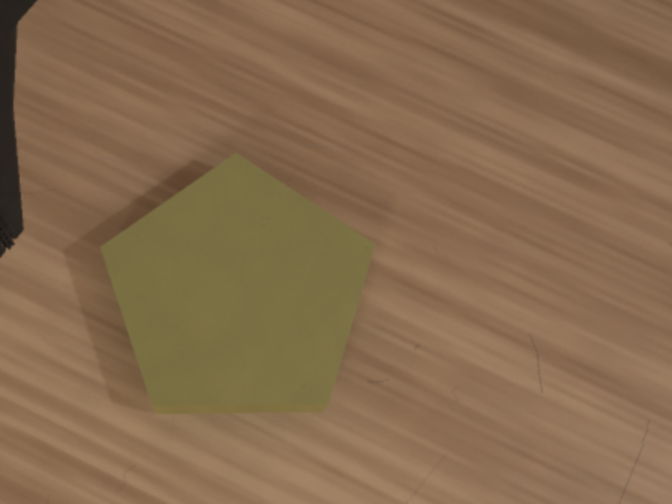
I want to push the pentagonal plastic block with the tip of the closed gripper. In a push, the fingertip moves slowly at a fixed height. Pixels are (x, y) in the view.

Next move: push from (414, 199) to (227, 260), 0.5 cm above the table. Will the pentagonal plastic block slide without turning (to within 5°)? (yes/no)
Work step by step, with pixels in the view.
In the view, it goes mostly left.
The center of mass is at (237, 295).
The push's line passes above the center of mass.
Pushing left, above the center of mass, turns it counterclockwise.
Answer: no
